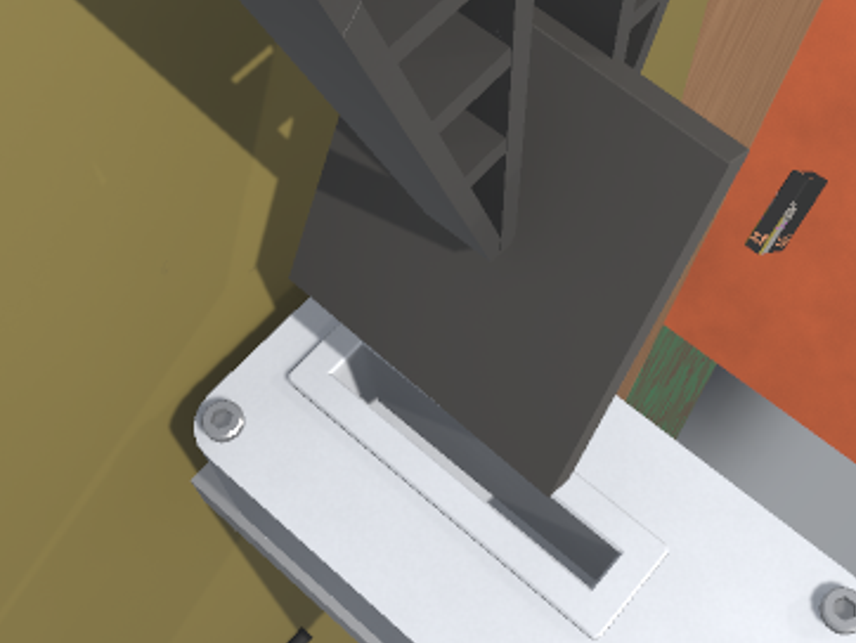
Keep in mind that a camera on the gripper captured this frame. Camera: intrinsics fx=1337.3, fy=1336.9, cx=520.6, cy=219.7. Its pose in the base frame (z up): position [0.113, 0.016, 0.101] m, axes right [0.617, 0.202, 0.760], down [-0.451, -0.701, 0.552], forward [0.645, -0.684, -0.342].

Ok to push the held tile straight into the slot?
Not yet. Tilt the held tile's tail end 24 degrees left and 17 degrees toward the camera, pivoting on its leading end. Shift the held tile 5 mm right and 8 mm toward the camera. Then guide it straight in.

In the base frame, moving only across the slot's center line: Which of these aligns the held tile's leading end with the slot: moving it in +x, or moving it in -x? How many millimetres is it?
1 mm -x

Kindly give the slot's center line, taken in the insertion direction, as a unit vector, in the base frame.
[0.34, -0.94, 0.00]

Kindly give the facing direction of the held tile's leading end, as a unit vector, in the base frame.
[-0.16, -0.99, -0.04]

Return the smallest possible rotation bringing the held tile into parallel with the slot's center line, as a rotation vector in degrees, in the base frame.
[-2, -1, 29]
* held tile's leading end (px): (423, 376)
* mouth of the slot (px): (470, 458)
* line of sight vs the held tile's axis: 46 degrees
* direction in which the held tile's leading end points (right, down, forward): [-0.33, 0.74, 0.59]
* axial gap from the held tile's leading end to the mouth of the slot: 16 mm
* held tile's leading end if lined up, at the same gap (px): (464, 418)
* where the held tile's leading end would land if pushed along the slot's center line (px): (432, 419)
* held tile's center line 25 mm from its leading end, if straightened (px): (408, 298)
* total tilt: 29 degrees
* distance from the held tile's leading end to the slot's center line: 9 mm
